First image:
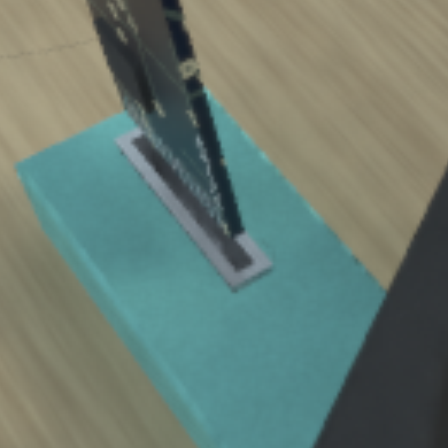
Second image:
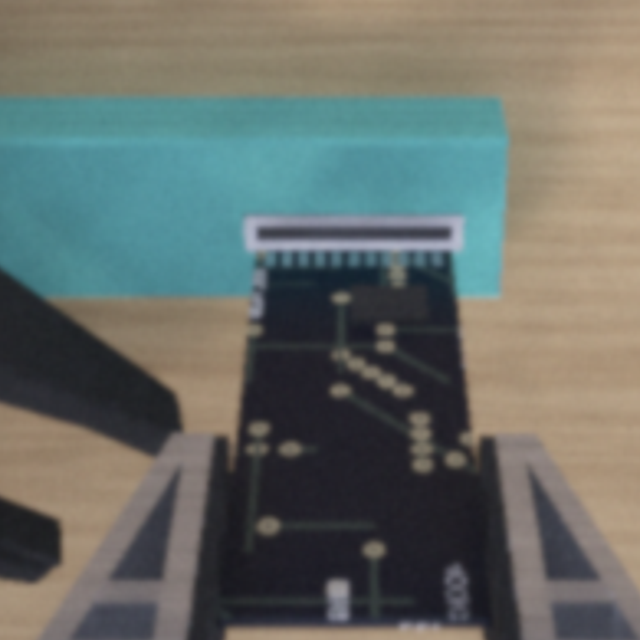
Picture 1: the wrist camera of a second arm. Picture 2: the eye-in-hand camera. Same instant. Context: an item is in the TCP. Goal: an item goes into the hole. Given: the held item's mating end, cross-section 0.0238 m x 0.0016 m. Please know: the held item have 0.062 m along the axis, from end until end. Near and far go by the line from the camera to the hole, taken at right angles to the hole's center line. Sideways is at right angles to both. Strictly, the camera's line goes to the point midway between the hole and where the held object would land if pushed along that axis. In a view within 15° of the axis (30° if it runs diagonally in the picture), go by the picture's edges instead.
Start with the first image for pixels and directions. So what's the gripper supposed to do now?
It's lined up and straight, so push it straight in.
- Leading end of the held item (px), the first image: (182,169)
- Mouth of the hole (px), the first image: (190,199)
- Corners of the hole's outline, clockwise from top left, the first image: (130,140), (147,132), (255,262), (237,272)
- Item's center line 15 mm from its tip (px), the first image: (150,69)
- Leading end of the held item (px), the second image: (354,254)
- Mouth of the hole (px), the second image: (354,233)
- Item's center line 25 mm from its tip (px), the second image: (354,374)
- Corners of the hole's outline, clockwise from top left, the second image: (255,226), (452,226), (451,241), (256,241)
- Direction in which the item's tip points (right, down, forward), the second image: [0.00, -0.48, 0.88]
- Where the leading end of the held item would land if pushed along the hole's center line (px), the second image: (354,235)
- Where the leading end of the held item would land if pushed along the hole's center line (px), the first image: (191,198)
